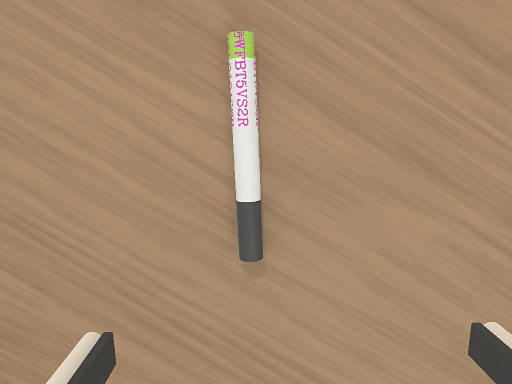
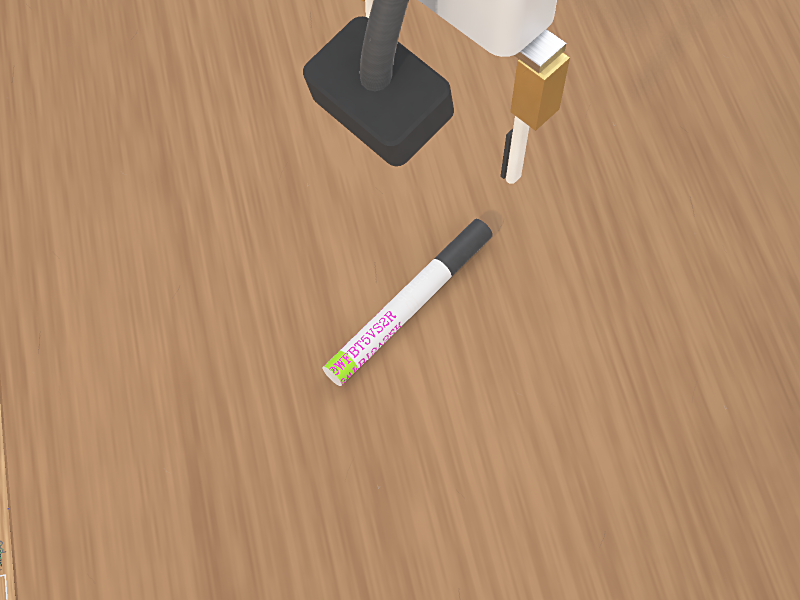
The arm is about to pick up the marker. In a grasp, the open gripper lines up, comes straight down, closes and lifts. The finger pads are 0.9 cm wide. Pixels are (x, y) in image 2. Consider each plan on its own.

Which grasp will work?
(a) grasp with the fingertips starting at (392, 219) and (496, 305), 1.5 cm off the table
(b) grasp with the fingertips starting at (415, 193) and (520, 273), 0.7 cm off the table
(b)
